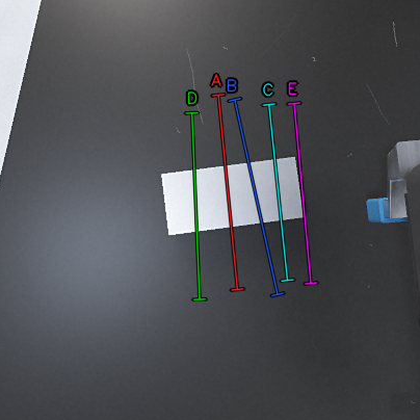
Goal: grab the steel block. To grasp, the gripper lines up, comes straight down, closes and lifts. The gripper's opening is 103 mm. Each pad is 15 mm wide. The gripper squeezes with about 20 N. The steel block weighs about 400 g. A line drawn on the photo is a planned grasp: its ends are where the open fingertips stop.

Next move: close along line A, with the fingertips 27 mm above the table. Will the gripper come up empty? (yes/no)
yes
